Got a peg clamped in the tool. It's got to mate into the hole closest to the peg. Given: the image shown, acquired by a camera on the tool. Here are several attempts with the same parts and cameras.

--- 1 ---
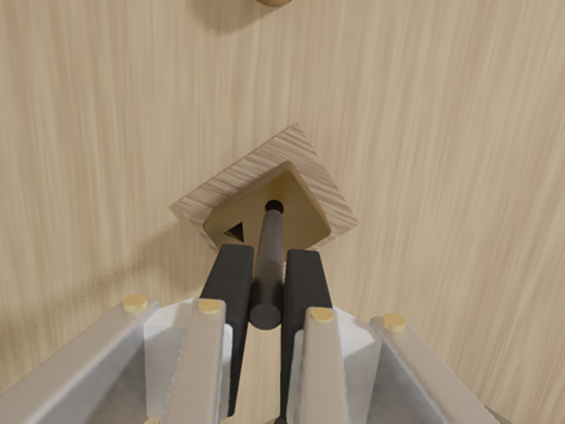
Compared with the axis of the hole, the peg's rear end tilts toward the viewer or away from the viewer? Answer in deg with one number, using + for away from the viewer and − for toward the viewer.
0
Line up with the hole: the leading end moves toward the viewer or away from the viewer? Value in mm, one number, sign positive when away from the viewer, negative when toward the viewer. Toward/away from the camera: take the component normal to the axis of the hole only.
0
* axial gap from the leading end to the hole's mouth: 17 mm

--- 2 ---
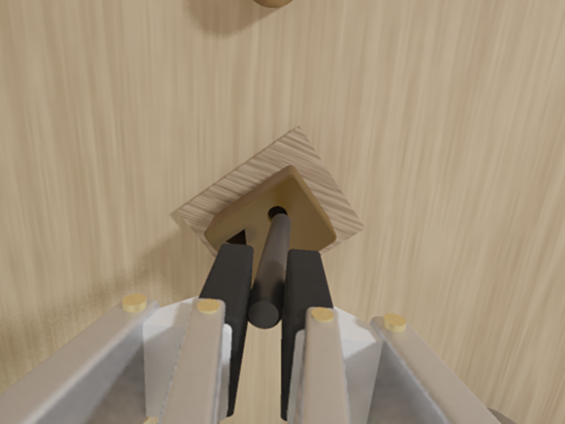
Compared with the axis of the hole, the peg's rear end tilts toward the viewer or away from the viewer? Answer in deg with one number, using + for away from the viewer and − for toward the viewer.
-2
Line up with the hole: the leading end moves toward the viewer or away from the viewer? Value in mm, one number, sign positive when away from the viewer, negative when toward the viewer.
0
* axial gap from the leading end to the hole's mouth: 11 mm
